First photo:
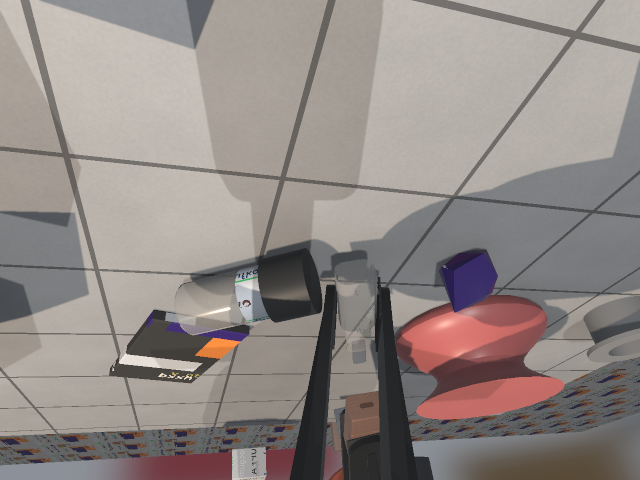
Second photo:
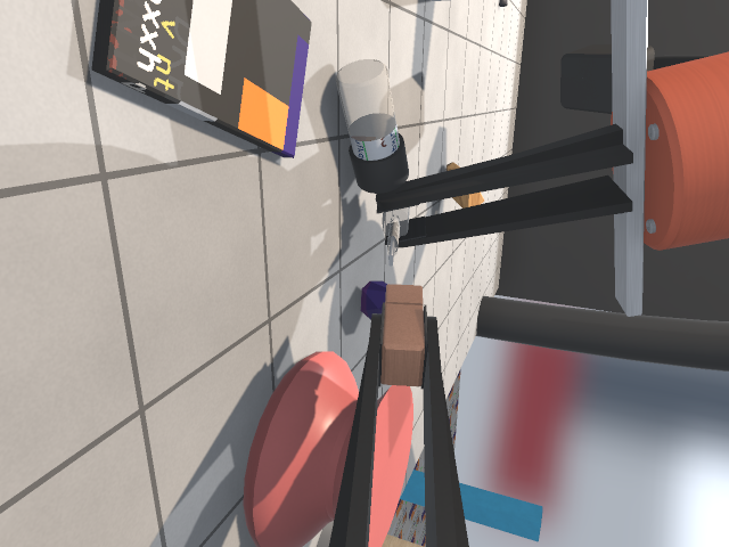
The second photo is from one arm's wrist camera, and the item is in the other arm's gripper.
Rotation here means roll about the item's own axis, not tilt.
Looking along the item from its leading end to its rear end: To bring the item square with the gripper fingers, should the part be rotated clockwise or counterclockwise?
Counterclockwise
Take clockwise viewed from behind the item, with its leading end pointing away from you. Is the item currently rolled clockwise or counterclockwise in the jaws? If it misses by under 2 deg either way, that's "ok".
Counterclockwise
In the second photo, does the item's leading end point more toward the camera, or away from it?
Toward
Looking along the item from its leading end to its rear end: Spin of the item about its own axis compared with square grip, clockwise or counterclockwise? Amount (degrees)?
Clockwise, 13 deg
